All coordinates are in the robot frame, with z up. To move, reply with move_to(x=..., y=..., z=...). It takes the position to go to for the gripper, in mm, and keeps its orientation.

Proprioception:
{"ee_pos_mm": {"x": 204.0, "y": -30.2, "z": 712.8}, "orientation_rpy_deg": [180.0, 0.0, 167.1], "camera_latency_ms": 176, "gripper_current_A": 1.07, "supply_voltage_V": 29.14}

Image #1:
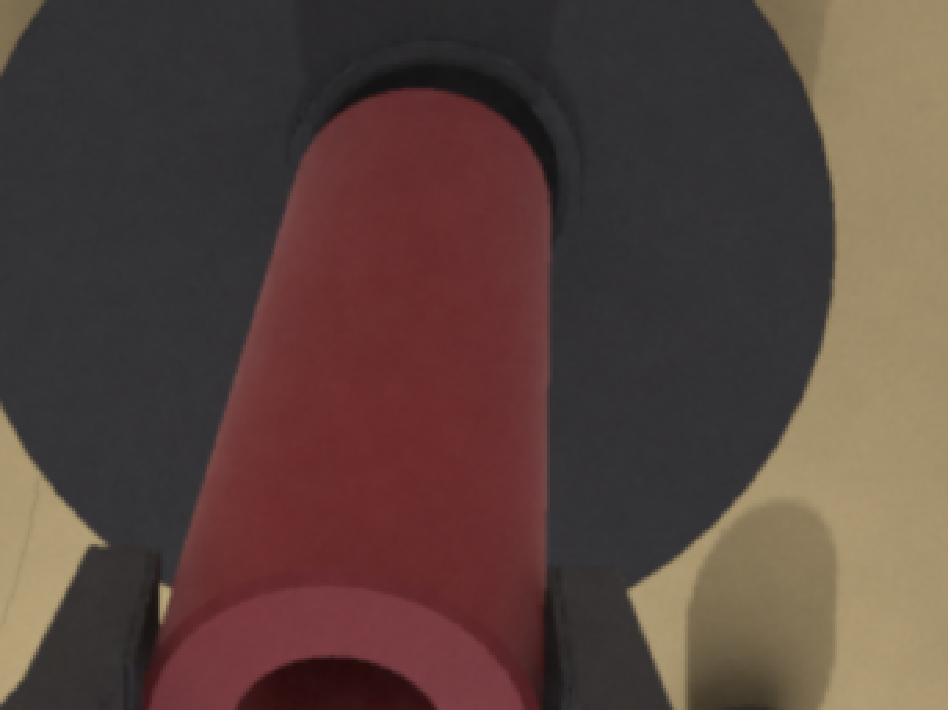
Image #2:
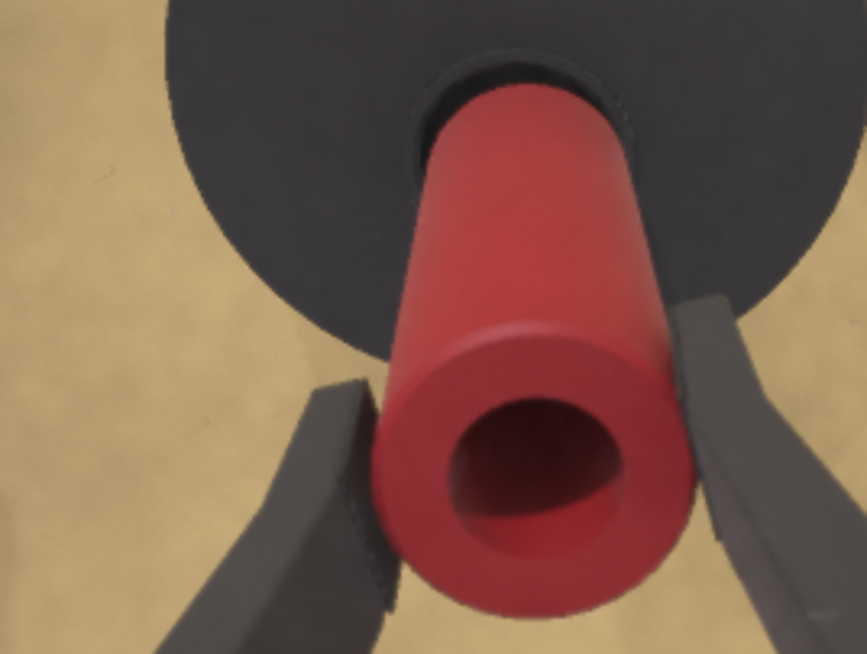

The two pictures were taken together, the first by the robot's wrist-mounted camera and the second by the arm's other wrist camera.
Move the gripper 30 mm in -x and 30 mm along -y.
move_to(x=174.0, y=-60.2, z=712.8)
